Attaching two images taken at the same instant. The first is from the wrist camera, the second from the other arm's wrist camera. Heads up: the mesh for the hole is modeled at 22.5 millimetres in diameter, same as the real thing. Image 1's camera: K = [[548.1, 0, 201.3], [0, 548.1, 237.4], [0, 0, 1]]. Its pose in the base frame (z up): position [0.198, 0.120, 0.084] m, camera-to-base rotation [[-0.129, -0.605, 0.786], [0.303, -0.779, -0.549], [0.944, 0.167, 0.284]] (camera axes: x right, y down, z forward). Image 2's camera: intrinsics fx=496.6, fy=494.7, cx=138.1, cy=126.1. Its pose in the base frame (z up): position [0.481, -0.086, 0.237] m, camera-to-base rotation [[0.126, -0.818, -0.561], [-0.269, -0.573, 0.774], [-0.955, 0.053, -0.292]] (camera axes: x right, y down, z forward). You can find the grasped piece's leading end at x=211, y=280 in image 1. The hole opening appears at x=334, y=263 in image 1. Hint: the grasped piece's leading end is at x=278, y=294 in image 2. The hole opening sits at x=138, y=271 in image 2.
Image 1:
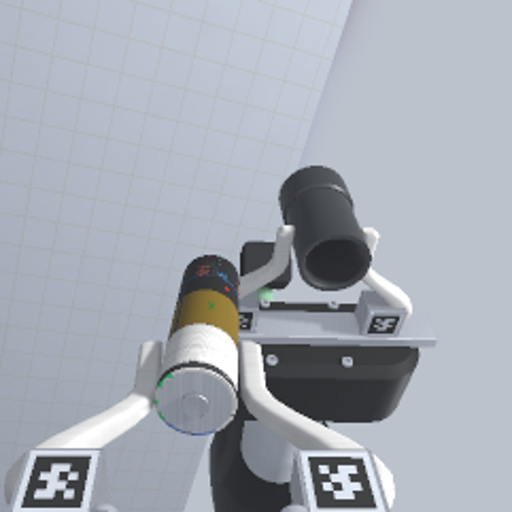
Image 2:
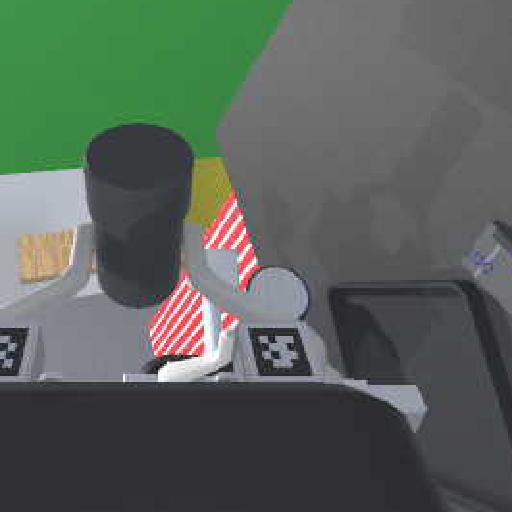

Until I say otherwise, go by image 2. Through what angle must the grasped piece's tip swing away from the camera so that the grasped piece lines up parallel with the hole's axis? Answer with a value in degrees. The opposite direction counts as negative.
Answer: 14
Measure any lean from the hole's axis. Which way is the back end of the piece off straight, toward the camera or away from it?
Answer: Away from the camera, by 14°.
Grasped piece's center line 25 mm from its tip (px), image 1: x=206, y=314
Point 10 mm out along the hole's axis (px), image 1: x=340, y=280
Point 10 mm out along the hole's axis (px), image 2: x=138, y=290
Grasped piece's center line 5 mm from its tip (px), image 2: x=276, y=299
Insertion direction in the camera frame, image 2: [0.00, -0.80, -0.59]
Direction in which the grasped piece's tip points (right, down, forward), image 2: [-0.09, -0.64, -0.76]
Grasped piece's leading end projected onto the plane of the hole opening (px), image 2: x=281, y=281
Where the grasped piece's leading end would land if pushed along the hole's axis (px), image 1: x=210, y=269
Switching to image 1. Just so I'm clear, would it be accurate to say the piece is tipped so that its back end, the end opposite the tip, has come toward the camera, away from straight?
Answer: Yes
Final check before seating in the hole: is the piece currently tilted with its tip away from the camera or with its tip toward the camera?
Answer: It is tilted with its tip 14° away from the camera.
